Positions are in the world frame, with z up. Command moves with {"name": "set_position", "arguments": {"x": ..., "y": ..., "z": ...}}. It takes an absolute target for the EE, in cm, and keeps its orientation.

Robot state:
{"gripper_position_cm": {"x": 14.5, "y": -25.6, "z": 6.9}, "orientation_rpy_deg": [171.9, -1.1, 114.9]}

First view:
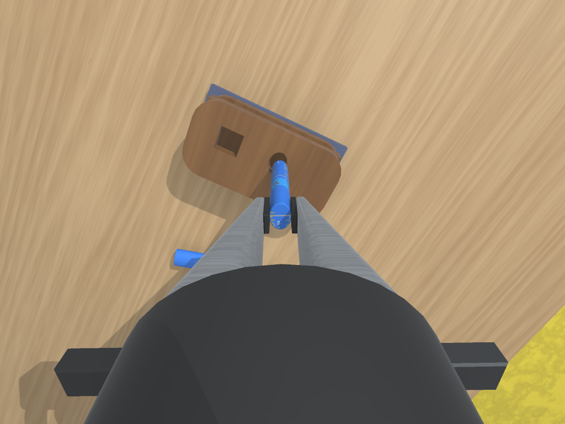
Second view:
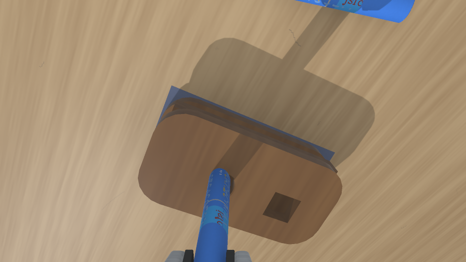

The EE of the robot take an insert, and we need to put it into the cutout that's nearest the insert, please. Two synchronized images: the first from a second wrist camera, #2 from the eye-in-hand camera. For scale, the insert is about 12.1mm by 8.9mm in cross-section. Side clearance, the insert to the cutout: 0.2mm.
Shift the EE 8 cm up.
{"name": "set_position", "arguments": {"x": 14.5, "y": -25.6, "z": 14.9}}
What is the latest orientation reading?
[171.9, -1.1, 114.9]
